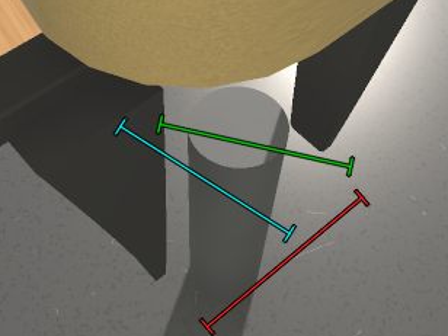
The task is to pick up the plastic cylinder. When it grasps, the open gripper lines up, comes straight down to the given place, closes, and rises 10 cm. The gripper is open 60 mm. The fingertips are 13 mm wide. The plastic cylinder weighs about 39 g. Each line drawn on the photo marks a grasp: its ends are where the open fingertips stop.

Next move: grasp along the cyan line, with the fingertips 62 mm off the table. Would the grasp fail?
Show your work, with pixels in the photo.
Open fingertips: (120, 126) and (289, 233)
Way in: clear.
The fingers overlap it by 27 mm from their tips.
Width at the pads: 27 mm
Once gripped, the pads press on it head-on.
Weight: about 39 g
Center of mass: (229, 212), 4 mm horizontally from the middle of where it's gripped
The pads can hold that.
Answer: No.
